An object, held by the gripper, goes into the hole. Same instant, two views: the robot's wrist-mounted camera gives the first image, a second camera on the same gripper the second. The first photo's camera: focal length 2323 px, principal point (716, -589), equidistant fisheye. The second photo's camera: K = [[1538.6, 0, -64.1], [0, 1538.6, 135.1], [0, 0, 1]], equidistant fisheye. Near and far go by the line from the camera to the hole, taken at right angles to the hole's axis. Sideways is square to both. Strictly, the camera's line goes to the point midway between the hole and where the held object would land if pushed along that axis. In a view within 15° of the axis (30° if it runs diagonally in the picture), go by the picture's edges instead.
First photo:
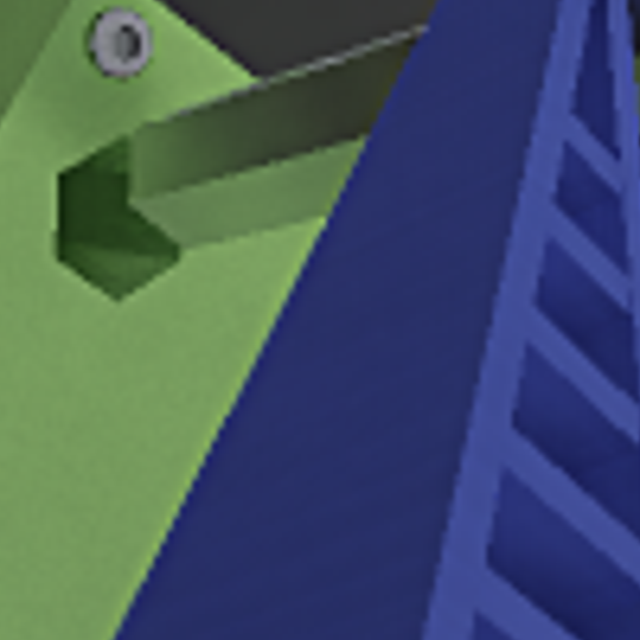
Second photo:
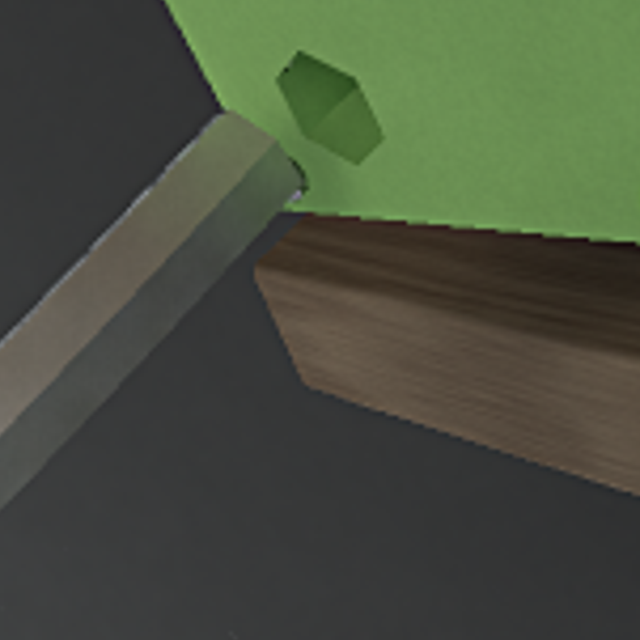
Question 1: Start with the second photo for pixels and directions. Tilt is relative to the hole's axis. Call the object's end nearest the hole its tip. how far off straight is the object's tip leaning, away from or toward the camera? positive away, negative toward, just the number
-11.4°

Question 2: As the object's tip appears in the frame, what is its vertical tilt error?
Tip tilted up

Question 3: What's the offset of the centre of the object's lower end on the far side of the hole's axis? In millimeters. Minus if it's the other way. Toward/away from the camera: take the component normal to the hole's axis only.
4.3

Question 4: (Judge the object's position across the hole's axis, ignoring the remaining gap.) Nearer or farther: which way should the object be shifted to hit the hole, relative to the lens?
Nearer

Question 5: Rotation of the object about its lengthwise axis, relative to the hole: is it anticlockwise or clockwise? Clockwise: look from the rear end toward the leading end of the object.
clockwise

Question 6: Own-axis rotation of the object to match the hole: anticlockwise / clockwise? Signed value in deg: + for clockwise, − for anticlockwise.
-7.1

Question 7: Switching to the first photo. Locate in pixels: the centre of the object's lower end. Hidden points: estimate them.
(188, 176)

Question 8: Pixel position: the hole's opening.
(120, 218)

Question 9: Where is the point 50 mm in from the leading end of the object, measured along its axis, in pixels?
(554, 67)

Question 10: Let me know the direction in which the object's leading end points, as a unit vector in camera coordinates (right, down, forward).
[-0.66, 0.40, 0.64]

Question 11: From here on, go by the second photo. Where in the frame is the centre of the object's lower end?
(258, 150)

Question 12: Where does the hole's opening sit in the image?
(329, 108)

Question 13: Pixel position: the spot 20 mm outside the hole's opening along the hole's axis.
(202, 225)

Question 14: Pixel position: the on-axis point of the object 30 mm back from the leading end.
(61, 360)

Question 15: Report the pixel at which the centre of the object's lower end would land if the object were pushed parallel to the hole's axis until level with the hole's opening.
(301, 110)

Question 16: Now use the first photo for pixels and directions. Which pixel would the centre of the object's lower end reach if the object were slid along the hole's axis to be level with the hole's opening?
(142, 171)
